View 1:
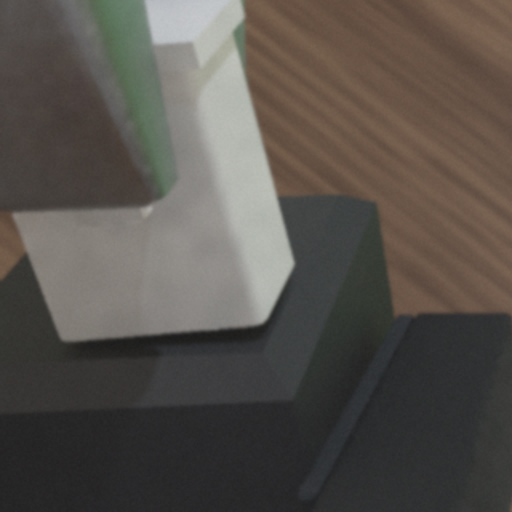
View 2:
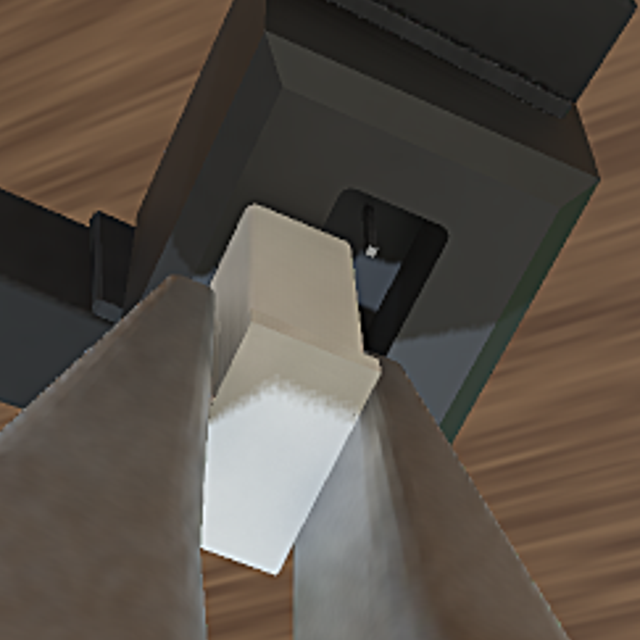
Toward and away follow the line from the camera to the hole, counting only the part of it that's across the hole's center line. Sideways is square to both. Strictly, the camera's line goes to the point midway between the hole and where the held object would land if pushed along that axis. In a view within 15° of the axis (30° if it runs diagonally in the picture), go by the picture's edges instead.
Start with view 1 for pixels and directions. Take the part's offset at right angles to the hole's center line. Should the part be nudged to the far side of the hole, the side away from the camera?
Yes
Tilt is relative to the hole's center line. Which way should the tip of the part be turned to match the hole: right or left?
Left
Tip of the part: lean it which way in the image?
Left
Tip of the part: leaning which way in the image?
Right
